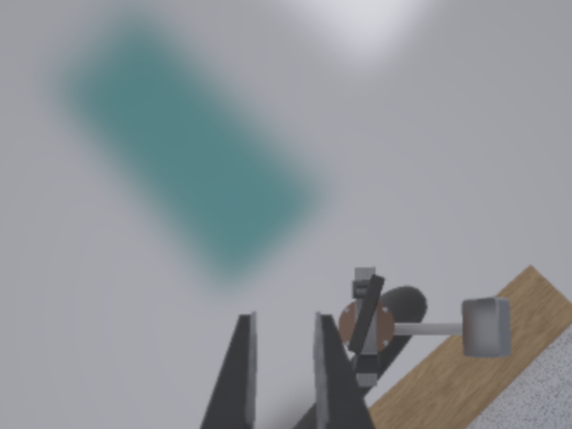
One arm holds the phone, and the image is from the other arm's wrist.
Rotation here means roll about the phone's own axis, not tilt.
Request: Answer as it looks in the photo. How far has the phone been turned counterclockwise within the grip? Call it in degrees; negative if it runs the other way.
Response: -19
